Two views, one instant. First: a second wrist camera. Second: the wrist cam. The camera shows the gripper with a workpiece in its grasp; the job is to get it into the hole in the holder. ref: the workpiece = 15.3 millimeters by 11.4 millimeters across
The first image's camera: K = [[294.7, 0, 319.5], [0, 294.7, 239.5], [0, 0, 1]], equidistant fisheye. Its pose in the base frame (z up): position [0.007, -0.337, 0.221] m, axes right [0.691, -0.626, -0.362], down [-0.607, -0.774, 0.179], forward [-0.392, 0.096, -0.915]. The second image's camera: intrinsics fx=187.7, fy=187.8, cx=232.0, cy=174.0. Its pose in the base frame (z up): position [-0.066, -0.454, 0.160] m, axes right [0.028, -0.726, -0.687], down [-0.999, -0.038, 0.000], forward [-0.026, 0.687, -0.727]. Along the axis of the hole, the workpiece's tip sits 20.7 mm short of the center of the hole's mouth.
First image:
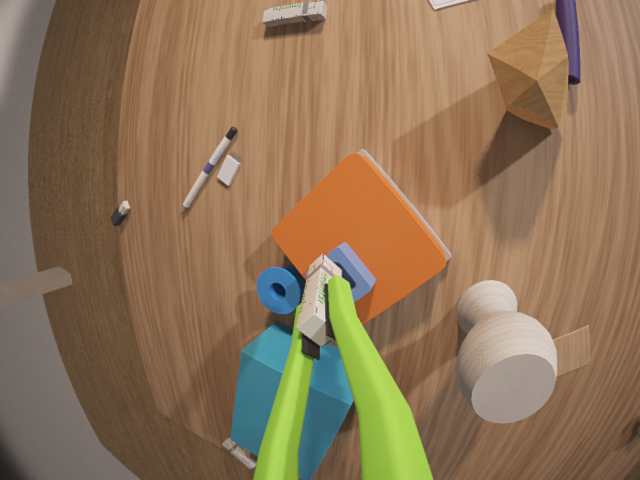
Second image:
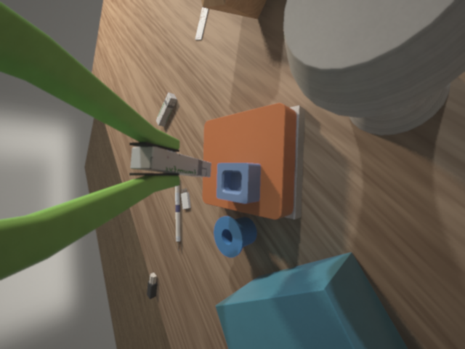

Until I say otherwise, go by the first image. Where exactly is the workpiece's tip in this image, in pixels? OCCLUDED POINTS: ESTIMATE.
(325, 268)
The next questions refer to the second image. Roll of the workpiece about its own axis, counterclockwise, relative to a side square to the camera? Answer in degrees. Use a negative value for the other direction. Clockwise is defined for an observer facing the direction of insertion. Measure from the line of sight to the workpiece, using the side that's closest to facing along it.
9
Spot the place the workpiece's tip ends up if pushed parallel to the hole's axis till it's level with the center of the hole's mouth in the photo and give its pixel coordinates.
(222, 170)
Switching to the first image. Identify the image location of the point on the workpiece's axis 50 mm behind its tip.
(319, 320)
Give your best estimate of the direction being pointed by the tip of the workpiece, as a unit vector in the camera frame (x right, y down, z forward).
[0.06, -0.36, 0.93]
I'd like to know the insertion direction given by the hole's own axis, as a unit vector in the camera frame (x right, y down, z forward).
[0.36, -0.18, 0.91]
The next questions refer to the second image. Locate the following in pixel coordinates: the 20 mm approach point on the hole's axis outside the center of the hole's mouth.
(212, 182)
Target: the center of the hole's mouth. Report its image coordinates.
(231, 182)
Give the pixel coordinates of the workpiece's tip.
(202, 169)
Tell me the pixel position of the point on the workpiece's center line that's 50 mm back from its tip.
(152, 159)
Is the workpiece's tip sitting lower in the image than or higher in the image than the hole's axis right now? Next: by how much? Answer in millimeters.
higher, 10 mm
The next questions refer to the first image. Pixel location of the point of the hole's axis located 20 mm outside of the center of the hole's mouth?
(326, 291)
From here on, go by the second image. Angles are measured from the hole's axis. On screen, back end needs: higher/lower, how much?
Lower, 5°
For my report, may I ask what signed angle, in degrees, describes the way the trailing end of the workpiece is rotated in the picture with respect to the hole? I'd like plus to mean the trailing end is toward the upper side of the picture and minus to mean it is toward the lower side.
+5°
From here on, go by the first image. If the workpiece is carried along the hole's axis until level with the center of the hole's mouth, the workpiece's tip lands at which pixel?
(336, 259)
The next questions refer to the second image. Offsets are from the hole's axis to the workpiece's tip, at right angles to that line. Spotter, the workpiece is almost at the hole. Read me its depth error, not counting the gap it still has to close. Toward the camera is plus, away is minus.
-11 mm
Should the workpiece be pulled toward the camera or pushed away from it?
pulled
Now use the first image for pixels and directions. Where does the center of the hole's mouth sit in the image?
(337, 281)
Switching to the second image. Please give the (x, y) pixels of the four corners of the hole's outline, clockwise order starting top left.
(222, 171), (240, 172), (240, 193), (222, 190)
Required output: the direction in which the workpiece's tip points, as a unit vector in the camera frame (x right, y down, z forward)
[0.40, 0.09, 0.91]
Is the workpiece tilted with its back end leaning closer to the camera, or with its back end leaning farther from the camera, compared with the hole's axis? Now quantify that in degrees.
closer, 20°
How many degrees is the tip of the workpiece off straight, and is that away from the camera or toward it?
20°, away from the camera
